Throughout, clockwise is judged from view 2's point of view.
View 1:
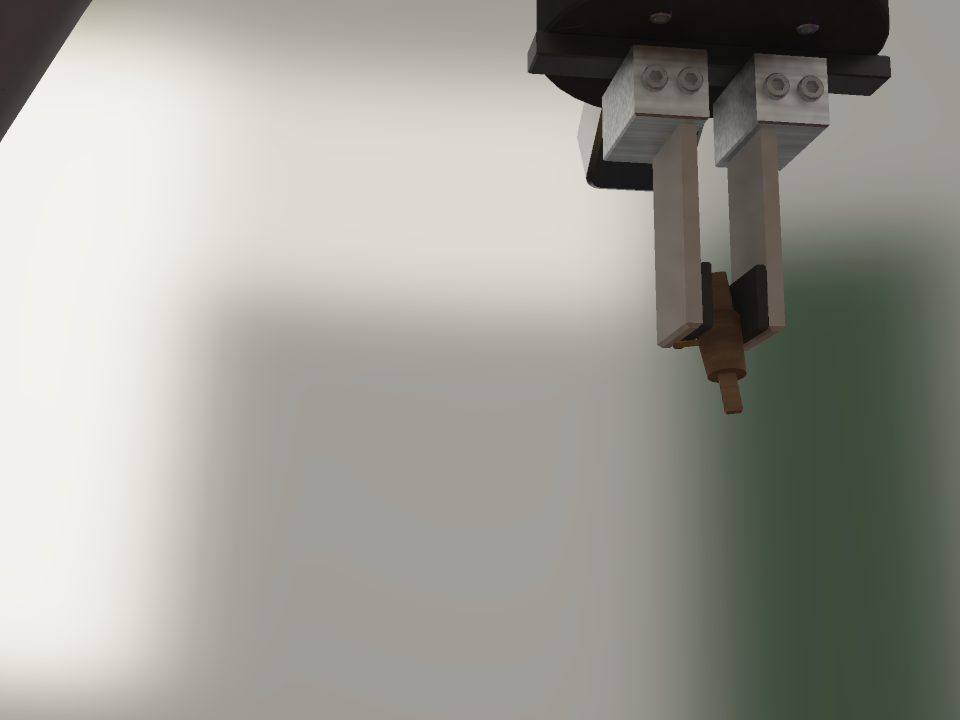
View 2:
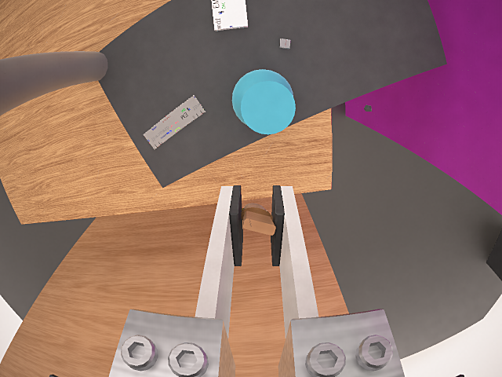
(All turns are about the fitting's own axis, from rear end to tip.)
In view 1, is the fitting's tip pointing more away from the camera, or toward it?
Toward
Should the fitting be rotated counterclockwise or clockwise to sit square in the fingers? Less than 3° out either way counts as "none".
Counterclockwise
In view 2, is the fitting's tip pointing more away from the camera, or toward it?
Away
